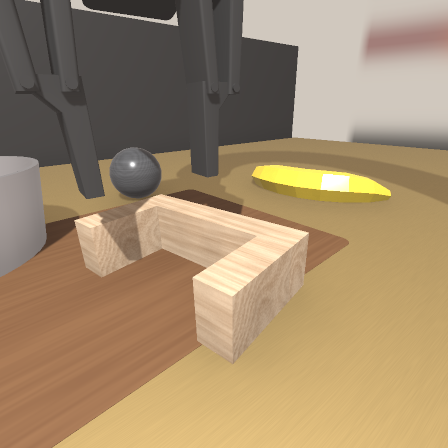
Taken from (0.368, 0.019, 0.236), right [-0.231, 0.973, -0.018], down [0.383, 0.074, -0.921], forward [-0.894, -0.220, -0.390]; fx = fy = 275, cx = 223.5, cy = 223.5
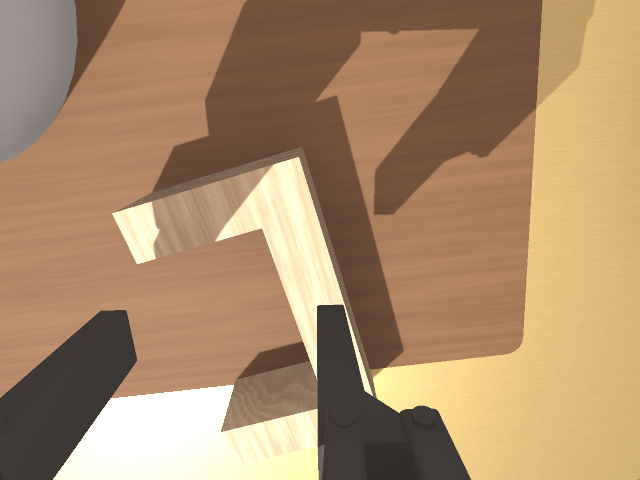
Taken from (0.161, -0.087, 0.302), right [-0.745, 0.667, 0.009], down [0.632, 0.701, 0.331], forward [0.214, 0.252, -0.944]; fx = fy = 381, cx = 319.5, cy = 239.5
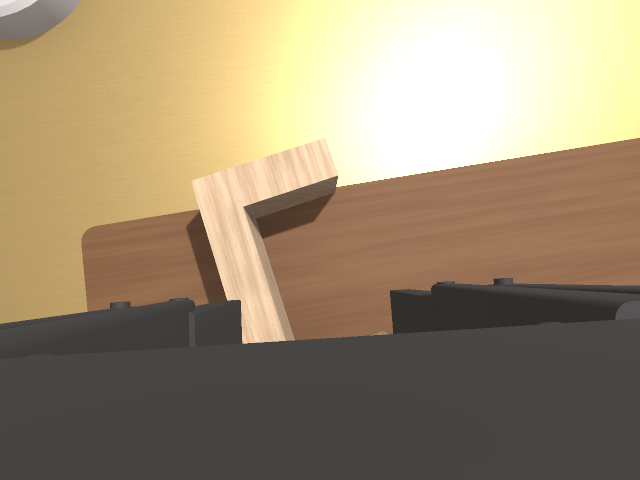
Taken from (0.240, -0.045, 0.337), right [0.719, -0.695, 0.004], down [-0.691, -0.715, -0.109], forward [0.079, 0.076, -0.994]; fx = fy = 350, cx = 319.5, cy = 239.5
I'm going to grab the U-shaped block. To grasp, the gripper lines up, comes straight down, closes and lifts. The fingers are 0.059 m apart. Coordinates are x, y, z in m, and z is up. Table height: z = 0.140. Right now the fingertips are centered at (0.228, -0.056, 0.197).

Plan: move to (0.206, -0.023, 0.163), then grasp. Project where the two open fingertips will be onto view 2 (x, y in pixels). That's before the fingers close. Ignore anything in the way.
(267, 307) and (410, 303)

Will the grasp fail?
No
